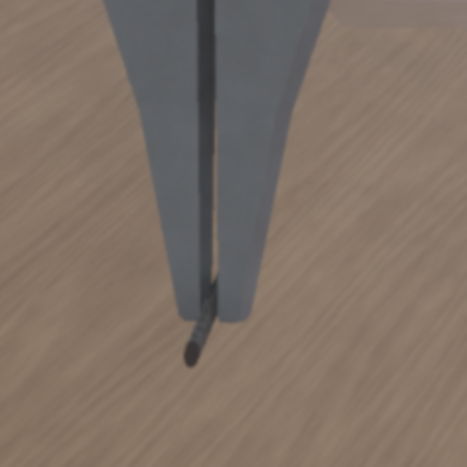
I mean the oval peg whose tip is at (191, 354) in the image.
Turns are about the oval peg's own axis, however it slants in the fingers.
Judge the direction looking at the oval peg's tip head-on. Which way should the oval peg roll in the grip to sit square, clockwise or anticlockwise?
anticlockwise

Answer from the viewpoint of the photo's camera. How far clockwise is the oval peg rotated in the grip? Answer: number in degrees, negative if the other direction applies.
18

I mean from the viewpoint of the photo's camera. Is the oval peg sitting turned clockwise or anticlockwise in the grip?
clockwise

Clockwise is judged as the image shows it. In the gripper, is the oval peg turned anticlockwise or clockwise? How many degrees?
18 degrees clockwise
